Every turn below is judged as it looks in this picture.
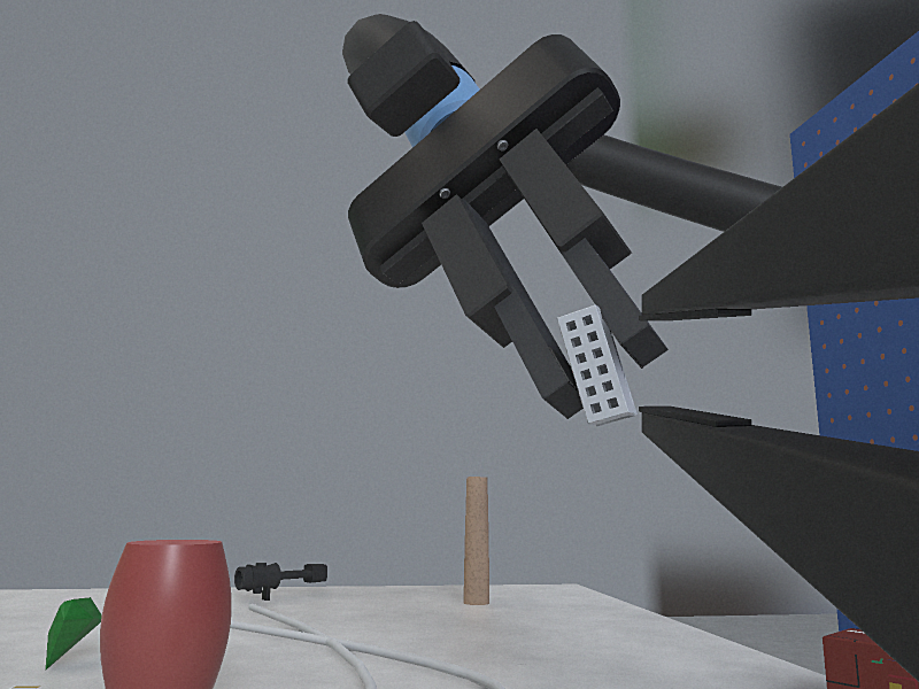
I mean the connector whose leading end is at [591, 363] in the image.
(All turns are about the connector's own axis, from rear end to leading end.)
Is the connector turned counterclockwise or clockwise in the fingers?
Clockwise
